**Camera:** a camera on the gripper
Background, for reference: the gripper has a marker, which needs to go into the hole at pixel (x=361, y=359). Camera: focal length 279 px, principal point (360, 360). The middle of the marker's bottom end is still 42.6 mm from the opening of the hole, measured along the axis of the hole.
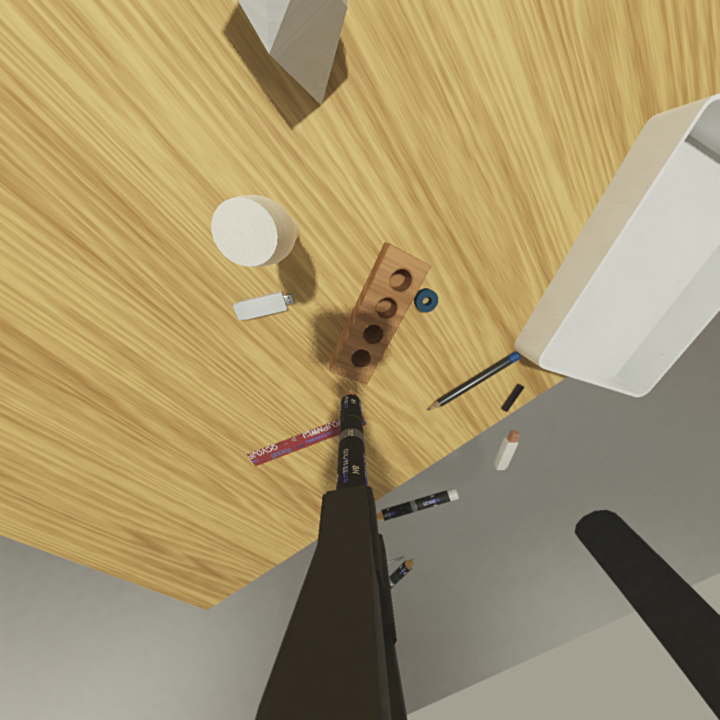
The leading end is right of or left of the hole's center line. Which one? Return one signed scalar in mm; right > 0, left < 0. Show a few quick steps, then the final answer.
Leading end at (350, 391), hole at (361, 359)
Gap along the axis ≈ 42.6 mm
Pushed straight in, it lands at (345, 363)
Its miss has a component of 15.8 px left
Scale that way ≈ 1.22 px/mm
Offset = 15.8 / 1.22 = 13.0 mm
Answer: -13.0
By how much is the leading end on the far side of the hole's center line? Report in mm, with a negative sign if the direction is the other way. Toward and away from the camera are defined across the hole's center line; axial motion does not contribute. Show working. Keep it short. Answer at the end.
Leading end at (350, 391), hole at (361, 359)
Gap along the axis ≈ 42.6 mm
Pushed straight in, it lands at (345, 363)
Its miss has a component of 0.6 px farther from the camera
Scale that way ≈ 1.09 px/mm
Offset = 0.6 / 1.09 = 0.6 mm
Answer: 0.6
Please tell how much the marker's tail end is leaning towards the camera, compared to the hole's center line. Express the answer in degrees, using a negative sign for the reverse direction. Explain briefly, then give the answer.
Leading end at (350, 391)
50 mm back along its center line: (351, 435)
If it were straight, that would be at (359, 441)
The difference has a component of 7.3 px closer to the camera
At about 1.49 px/mm, that's 7.3 / 1.49 = 4.9 mm
Its tail end leans asin(4.9 / 50) = 6° that way, so its leading end points farther from the camera
Answer: 6
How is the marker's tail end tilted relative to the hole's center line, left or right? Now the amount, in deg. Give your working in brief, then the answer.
Leading end at (350, 391)
50 mm back along its center line: (351, 435)
If it were straight, that would be at (359, 441)
The difference has a component of 6.1 px left
At about 1.93 px/mm, that's 6.1 / 1.93 = 3.2 mm
Its tail end leans asin(3.2 / 50) = 4° that way, so its leading end points right
Answer: left, 4°
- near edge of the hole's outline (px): (359, 350)
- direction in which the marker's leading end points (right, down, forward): [-0.04, -0.36, 0.93]
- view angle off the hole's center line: 26°
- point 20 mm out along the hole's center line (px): (364, 370)
